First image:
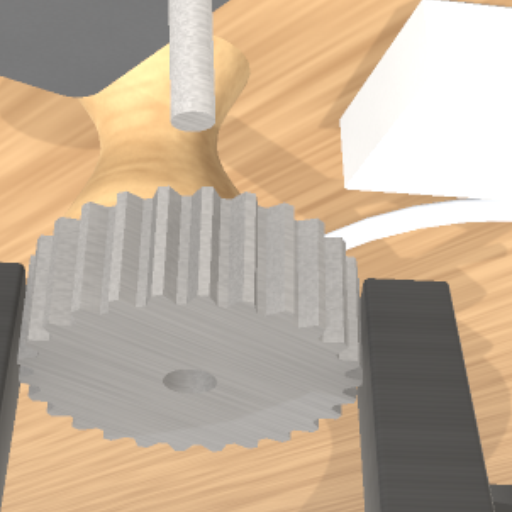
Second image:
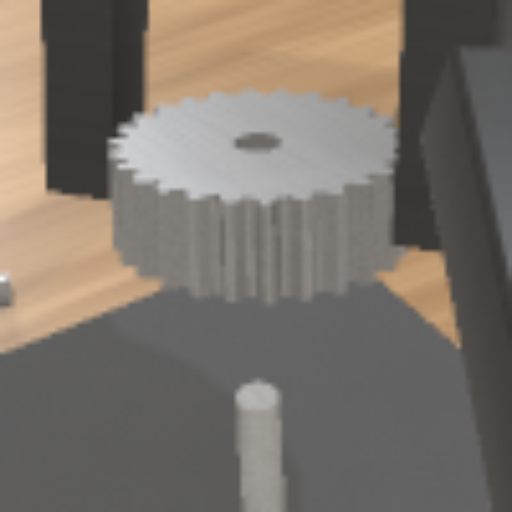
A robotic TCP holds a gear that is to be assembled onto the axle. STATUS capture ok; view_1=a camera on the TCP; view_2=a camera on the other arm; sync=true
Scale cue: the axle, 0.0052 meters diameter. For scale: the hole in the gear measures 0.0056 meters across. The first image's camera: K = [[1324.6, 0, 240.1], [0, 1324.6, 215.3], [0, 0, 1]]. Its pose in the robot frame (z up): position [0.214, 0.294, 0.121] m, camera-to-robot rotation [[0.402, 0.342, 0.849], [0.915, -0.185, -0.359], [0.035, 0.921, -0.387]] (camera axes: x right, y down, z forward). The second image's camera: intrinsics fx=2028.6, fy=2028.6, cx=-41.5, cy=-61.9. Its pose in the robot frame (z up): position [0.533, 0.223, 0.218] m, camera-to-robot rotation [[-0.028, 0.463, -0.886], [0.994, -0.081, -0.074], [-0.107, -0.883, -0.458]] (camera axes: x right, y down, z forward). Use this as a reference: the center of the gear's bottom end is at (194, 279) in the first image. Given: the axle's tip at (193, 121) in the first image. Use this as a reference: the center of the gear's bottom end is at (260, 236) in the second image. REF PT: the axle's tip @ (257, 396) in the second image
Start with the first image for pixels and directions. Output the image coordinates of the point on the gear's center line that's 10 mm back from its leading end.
(190, 363)
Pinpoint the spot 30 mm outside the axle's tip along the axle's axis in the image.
(198, 372)
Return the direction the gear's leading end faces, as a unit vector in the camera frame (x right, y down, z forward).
[0.02, -0.83, 0.55]
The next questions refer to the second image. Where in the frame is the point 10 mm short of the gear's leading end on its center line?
(257, 158)
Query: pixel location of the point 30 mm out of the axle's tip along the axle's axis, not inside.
(247, 193)
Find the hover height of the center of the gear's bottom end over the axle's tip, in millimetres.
21 mm
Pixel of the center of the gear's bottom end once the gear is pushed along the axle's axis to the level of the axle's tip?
(267, 374)
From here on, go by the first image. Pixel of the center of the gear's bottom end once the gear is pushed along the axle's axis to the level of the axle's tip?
(190, 105)
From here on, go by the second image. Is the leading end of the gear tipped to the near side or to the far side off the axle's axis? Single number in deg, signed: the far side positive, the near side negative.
-11
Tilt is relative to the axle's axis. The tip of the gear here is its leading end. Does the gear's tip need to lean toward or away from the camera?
It needs to lean away from the camera.
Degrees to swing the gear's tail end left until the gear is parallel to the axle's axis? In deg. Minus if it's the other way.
1
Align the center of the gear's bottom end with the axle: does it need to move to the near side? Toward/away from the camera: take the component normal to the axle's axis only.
Yes
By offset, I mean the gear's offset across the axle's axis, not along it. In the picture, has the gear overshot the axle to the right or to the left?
It has overshot to the right.
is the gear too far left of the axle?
no
